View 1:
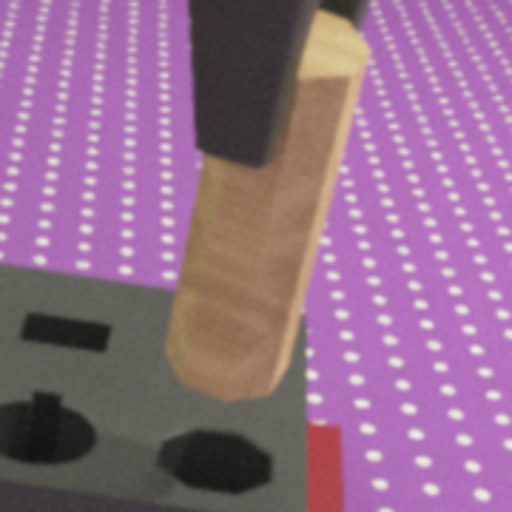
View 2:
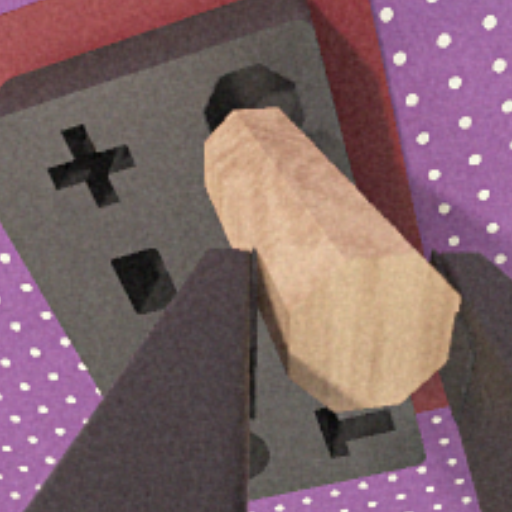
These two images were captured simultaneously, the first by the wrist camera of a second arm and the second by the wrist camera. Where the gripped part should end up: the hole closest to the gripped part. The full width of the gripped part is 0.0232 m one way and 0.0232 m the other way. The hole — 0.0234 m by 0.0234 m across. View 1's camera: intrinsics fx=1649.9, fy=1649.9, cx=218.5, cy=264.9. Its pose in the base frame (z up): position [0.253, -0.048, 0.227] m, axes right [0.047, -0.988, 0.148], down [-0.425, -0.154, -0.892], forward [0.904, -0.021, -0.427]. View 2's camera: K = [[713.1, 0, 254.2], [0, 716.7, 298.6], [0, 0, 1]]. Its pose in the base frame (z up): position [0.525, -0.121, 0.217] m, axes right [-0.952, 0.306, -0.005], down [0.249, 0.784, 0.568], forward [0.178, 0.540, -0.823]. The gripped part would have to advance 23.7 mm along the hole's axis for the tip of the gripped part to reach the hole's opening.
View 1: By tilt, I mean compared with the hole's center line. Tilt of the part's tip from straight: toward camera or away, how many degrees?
Away, 13°
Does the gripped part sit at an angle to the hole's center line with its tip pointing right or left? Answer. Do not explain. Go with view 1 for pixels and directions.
left
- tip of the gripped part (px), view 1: (225, 358)
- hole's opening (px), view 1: (215, 459)
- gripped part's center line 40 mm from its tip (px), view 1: (262, 201)
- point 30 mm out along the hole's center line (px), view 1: (237, 332)
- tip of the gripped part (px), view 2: (255, 161)
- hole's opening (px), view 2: (254, 116)
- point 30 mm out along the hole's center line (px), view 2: (253, 167)
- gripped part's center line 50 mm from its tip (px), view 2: (319, 255)
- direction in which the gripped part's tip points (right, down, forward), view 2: [-0.20, -0.47, 0.86]
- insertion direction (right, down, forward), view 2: [0.01, -0.57, 0.82]
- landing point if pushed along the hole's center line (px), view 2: (256, 122)
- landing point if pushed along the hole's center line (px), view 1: (208, 457)
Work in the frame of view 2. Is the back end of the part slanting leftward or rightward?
It slants rightward.
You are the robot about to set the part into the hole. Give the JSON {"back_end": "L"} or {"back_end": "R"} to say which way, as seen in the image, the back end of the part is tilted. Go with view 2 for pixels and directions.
{"back_end": "R"}
